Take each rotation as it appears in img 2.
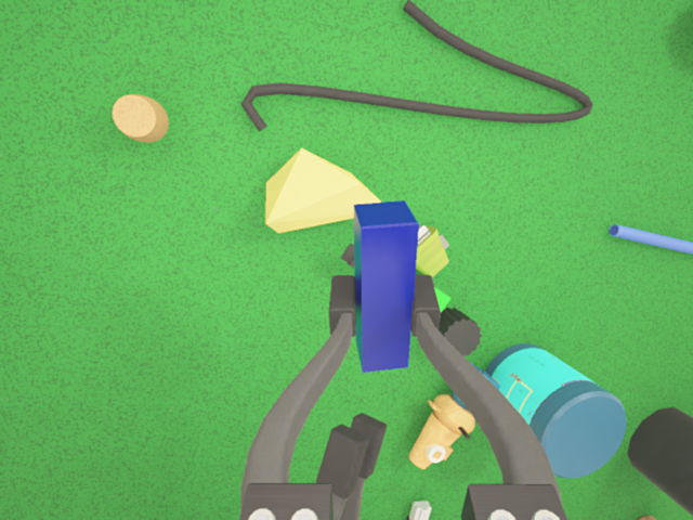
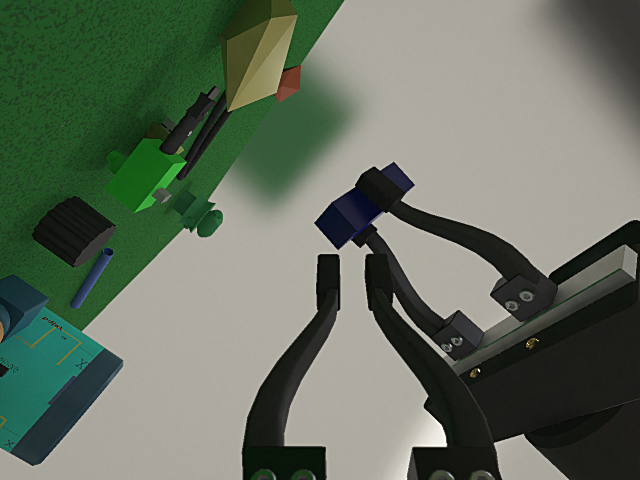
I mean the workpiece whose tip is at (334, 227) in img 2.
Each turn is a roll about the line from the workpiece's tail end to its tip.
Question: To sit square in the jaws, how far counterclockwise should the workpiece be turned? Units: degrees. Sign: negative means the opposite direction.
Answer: 8
